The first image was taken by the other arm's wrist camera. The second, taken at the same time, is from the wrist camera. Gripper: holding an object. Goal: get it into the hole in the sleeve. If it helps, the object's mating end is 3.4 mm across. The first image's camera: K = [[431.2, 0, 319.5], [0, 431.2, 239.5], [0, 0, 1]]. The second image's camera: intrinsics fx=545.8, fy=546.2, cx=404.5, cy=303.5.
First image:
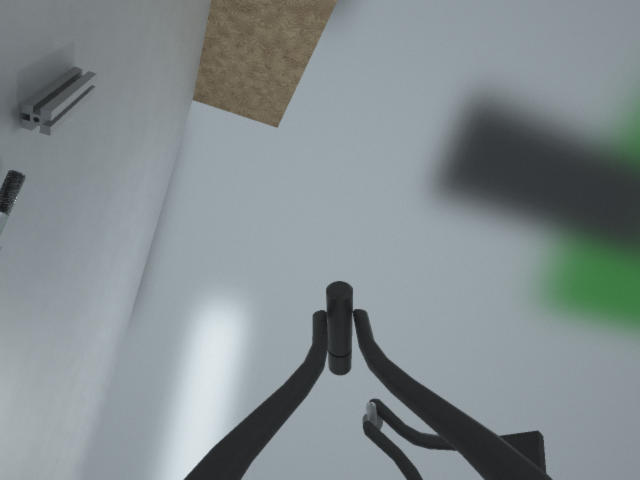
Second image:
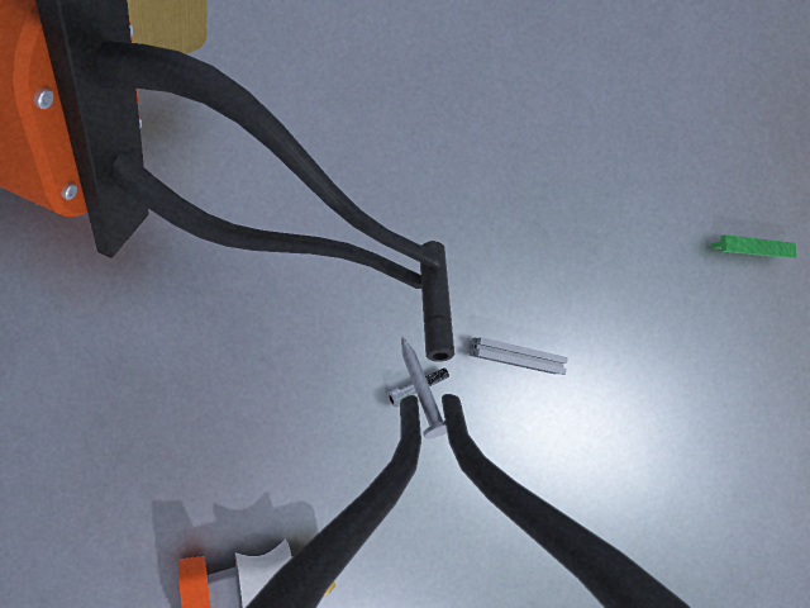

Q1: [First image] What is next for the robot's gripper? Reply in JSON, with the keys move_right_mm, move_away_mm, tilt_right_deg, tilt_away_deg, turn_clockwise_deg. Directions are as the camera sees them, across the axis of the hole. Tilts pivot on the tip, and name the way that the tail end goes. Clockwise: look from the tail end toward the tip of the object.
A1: {"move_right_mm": -10.5, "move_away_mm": 13.1, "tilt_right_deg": -4, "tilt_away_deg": -17, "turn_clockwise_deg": 0}

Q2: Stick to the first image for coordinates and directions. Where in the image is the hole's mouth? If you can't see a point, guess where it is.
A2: (339, 366)

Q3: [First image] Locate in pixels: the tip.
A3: (370, 402)

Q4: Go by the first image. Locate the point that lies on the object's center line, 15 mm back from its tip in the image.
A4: (371, 414)

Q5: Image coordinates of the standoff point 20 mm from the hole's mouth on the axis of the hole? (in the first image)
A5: (340, 398)

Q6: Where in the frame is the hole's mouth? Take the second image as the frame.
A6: (440, 356)

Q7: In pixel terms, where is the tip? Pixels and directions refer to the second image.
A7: (401, 336)

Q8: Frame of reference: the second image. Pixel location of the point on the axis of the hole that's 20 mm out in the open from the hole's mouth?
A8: (445, 426)

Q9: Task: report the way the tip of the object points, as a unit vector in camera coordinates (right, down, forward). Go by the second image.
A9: [-0.33, -0.81, 0.49]

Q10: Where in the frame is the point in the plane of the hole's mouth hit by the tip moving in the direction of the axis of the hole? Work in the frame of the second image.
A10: (401, 336)

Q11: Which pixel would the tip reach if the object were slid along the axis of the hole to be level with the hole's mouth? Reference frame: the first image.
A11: (370, 402)
